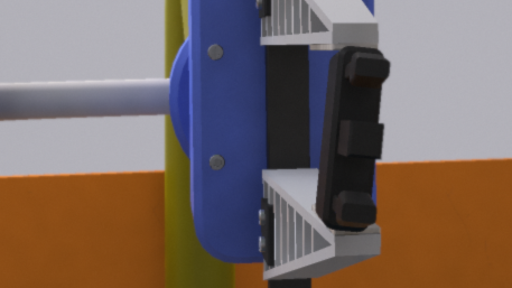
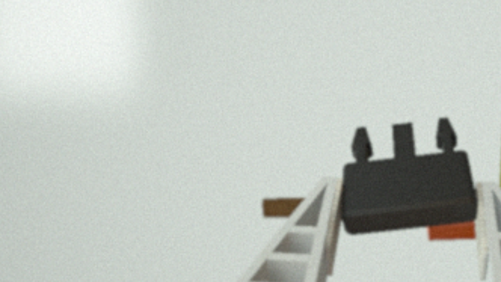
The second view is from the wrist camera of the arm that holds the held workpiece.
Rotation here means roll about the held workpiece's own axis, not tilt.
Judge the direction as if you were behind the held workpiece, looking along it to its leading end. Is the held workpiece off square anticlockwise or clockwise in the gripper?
anticlockwise
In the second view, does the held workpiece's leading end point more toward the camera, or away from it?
away
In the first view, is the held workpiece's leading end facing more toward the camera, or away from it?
toward
